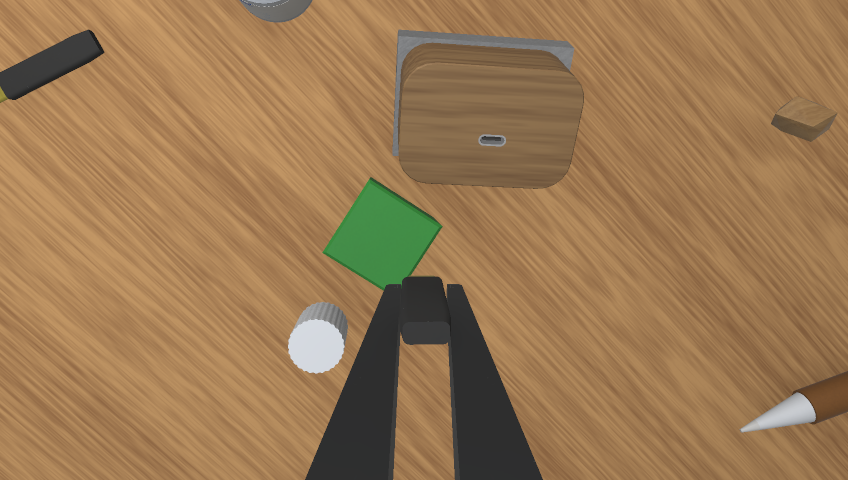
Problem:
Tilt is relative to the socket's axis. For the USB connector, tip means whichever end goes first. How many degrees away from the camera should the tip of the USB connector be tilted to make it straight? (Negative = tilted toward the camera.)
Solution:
-21°
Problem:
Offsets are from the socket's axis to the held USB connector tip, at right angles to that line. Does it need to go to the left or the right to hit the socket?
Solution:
right
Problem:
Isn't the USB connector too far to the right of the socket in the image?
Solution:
No
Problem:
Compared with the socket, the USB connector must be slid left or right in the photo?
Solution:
Right
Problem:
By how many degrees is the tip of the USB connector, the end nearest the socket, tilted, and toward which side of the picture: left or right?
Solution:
4° to the left
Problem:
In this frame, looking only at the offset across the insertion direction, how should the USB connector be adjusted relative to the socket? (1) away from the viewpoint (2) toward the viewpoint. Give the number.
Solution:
2
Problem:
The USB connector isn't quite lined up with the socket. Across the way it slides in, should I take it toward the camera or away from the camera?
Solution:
toward
